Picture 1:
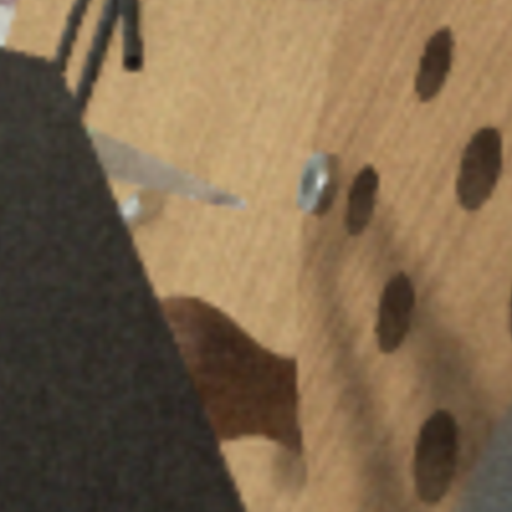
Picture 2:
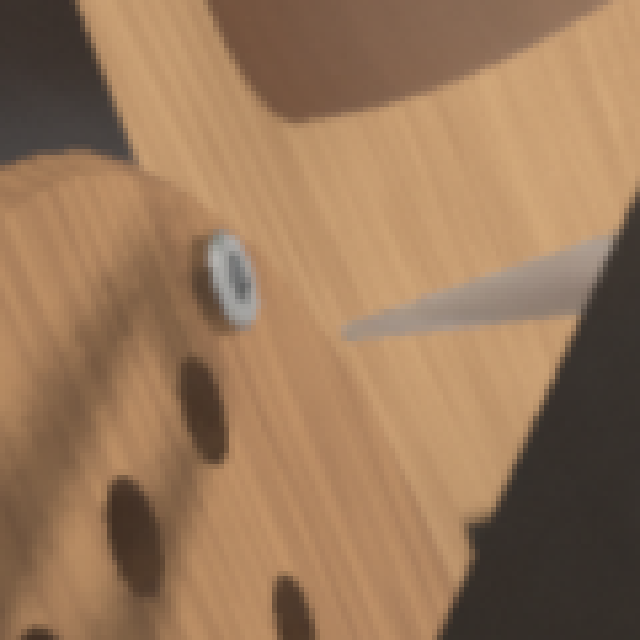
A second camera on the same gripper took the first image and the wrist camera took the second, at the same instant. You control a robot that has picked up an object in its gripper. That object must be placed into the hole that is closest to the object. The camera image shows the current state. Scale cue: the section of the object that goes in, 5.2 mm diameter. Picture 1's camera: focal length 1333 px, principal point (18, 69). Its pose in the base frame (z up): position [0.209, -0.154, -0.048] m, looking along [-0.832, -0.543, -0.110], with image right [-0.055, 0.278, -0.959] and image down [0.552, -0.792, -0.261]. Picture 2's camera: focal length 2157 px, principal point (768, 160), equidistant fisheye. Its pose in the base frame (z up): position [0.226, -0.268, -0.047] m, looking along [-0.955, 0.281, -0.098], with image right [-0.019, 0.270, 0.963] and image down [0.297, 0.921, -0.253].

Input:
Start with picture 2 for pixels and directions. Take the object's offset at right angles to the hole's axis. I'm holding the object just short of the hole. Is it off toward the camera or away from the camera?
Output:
It's off toward the camera.
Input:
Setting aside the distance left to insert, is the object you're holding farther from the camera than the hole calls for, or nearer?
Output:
Nearer
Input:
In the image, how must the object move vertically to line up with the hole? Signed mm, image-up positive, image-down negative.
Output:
-2.6 mm
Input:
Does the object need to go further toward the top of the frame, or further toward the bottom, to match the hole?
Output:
Further toward the bottom
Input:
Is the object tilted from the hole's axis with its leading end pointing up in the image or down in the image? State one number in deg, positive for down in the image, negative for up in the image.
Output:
-2
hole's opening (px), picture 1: (361, 200)
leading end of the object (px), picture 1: (244, 205)
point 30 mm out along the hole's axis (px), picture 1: (68, 121)
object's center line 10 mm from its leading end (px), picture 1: (148, 171)
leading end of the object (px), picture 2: (343, 333)
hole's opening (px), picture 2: (204, 411)
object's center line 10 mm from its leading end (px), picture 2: (502, 297)
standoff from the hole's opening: 11.0 mm
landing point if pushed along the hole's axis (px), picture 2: (180, 374)
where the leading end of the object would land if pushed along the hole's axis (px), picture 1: (350, 233)
